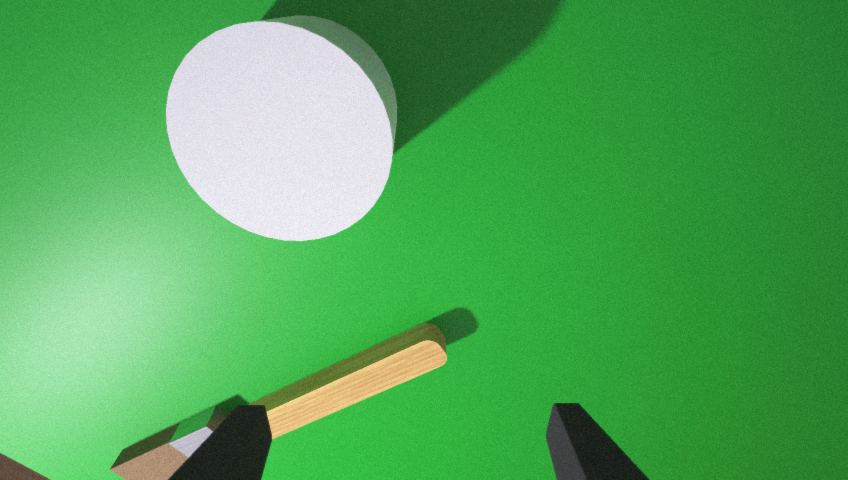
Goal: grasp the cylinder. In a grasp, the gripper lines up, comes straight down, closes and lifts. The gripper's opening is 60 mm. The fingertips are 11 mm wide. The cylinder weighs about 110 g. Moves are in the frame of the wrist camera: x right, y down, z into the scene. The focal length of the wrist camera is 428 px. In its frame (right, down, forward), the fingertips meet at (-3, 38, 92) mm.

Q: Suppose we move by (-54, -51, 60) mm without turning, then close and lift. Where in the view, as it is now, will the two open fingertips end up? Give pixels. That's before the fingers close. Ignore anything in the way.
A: (175, 204) and (347, 205)

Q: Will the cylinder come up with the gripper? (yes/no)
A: no
